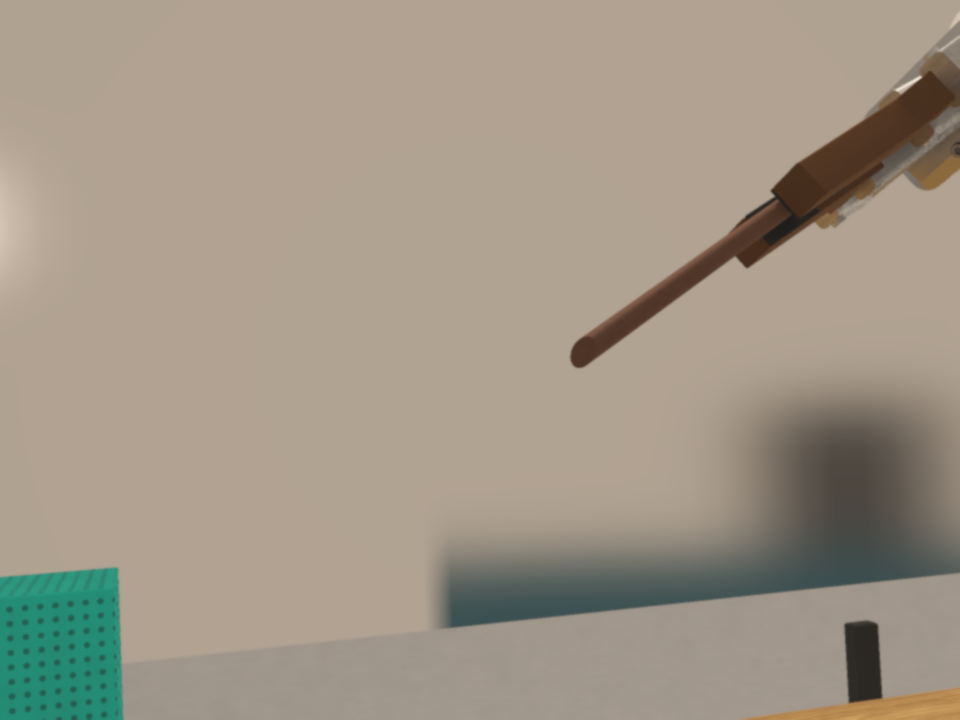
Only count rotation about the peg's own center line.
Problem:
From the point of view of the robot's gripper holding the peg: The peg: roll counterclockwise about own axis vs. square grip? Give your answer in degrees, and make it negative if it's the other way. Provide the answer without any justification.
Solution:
-5
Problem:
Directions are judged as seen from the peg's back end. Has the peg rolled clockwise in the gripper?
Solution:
Yes
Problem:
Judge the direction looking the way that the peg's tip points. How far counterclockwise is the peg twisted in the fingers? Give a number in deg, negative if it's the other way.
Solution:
-5
